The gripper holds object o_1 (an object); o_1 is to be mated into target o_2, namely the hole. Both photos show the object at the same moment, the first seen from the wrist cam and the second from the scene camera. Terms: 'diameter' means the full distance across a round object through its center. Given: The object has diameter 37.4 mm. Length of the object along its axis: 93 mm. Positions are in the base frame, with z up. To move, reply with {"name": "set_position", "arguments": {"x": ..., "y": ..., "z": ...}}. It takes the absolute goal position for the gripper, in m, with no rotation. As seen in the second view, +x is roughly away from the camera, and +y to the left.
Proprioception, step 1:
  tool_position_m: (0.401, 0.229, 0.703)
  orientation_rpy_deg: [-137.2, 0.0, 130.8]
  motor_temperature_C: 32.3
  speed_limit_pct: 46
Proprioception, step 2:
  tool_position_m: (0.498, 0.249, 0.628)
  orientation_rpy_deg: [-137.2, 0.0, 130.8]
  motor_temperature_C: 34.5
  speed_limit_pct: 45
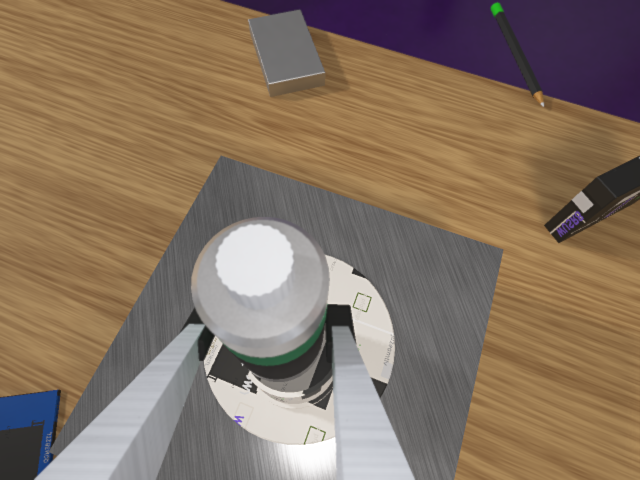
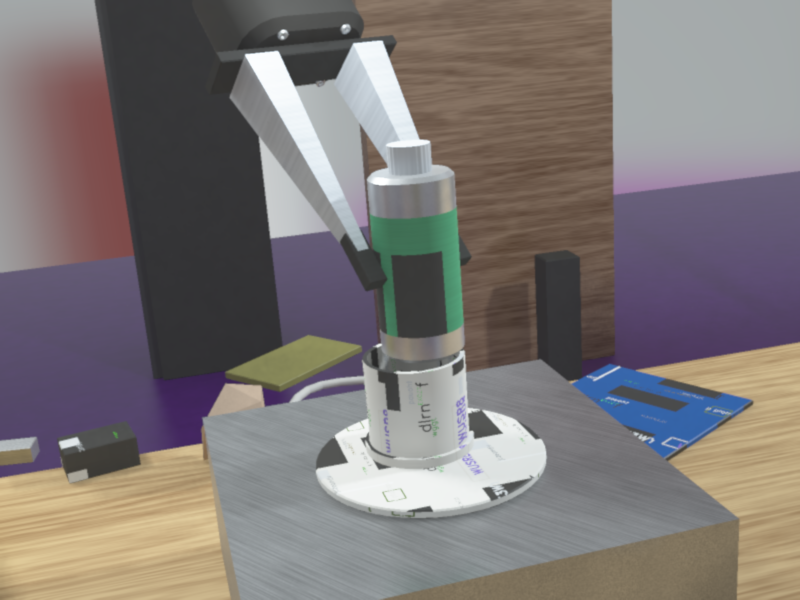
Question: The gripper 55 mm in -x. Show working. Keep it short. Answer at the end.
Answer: Now at (0.498, 0.249, 0.628)
Move by (-0.055, 0.000, 0.000)
x: 0.498 - 0.055 = 0.443
y: 0.249 + 0.000 = 0.249
z: 0.628 + 0.000 = 0.628
=> {"name": "set_position", "arguments": {"x": 0.443, "y": 0.249, "z": 0.628}}

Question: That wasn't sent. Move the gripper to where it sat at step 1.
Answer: {"name": "set_position", "arguments": {"x": 0.401, "y": 0.229, "z": 0.703}}
